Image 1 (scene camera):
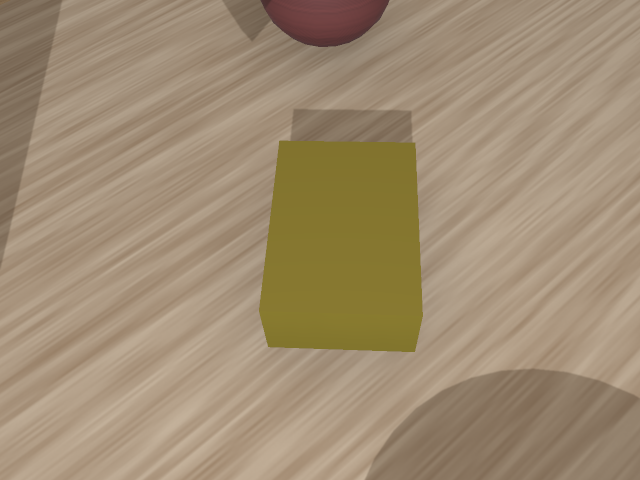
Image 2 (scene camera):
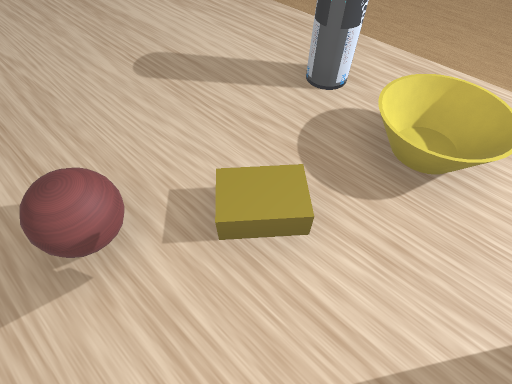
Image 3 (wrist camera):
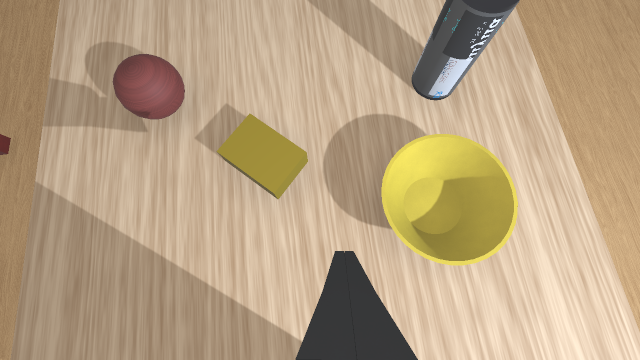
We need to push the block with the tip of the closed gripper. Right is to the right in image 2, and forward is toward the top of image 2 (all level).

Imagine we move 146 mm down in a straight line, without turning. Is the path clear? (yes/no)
yes
